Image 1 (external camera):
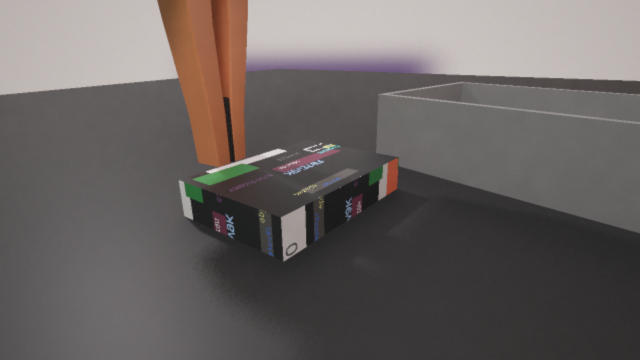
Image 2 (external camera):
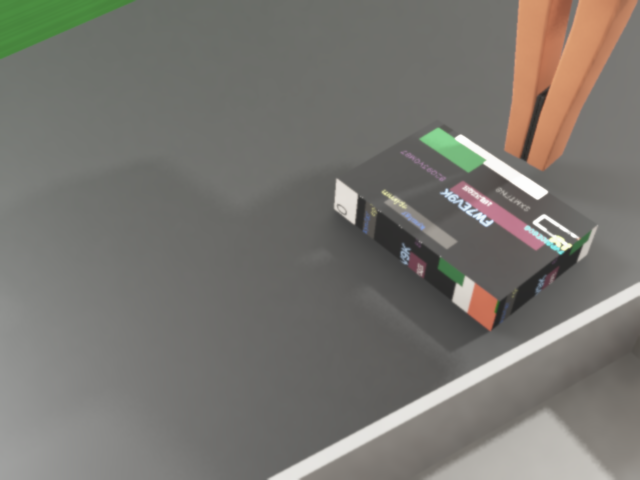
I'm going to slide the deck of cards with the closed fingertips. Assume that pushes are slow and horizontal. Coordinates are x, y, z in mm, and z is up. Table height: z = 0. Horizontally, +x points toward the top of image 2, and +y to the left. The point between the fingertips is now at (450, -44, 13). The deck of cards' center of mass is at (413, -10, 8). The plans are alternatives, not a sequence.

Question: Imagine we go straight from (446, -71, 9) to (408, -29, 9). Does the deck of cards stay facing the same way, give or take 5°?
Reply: No

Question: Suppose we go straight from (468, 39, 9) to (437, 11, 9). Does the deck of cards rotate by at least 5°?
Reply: No

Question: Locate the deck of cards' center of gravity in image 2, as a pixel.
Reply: (461, 216)

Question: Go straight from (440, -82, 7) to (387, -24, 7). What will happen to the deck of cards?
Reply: It slides, and turns clockwise by about 40° (seen from above).

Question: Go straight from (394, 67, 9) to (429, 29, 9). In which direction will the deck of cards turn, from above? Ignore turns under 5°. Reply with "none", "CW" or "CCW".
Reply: CW

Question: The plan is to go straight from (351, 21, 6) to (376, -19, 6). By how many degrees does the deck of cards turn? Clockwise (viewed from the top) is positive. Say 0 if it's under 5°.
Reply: -19

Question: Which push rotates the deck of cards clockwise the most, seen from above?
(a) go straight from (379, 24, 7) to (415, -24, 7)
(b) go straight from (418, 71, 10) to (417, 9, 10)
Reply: (b)

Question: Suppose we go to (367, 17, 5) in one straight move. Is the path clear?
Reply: No

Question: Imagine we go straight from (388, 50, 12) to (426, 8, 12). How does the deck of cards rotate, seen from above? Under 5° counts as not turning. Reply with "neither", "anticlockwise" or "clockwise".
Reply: clockwise

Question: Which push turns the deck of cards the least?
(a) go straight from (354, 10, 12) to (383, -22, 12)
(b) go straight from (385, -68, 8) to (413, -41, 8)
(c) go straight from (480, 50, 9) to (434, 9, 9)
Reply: (c)
